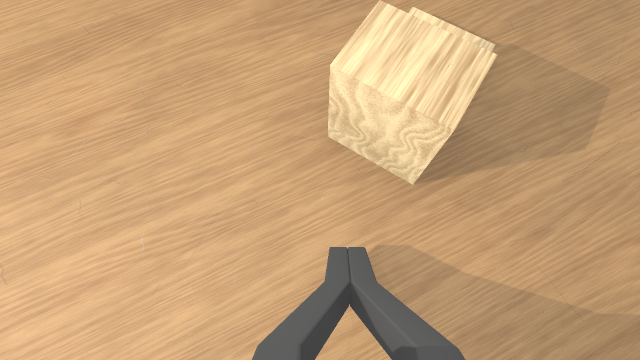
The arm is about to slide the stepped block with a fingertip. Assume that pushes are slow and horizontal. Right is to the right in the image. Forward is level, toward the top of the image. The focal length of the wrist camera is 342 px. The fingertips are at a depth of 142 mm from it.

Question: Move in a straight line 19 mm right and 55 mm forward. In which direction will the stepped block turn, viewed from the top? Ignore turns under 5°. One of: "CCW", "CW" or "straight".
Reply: straight

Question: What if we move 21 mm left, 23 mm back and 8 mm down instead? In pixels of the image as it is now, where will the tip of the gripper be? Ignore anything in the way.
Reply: (297, 318)
